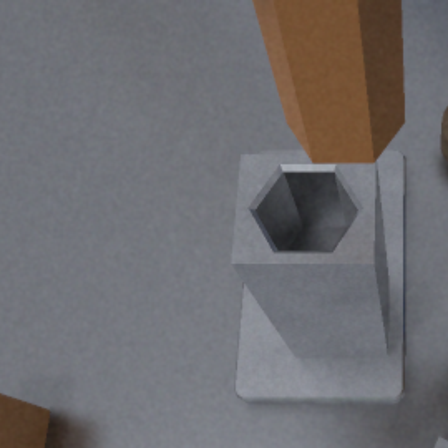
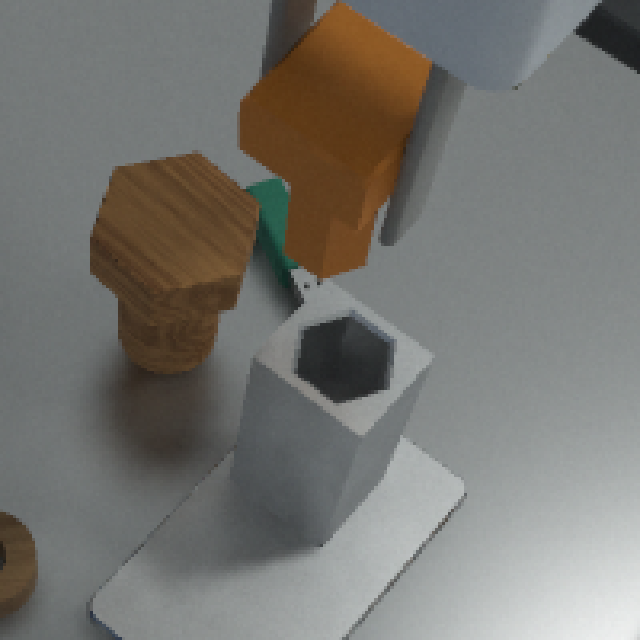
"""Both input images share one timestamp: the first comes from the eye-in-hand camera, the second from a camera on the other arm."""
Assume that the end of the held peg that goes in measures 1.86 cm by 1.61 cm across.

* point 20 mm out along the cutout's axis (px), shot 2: (360, 304)
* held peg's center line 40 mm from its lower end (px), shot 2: (347, 119)
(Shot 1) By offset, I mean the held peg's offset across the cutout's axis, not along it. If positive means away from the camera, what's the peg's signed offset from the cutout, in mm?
-6 mm
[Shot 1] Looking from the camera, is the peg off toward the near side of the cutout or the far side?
Near side
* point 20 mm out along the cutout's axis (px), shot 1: (282, 139)
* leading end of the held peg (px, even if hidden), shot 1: (346, 125)
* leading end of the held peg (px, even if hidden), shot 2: (327, 239)
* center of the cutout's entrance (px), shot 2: (344, 355)
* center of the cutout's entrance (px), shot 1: (305, 207)
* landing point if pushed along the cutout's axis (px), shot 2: (308, 313)
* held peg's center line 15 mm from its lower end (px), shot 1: (331, 32)
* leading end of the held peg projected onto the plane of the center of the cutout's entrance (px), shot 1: (362, 221)
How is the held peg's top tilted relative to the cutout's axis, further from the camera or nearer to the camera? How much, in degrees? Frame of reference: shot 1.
further, 6°
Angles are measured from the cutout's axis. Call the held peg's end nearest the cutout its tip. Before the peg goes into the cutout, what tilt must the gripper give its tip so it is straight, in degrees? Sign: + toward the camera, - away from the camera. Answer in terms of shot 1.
-6°
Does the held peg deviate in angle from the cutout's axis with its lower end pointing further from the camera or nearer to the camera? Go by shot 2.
further
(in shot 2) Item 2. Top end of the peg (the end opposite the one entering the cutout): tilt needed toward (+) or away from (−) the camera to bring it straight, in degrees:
-6°
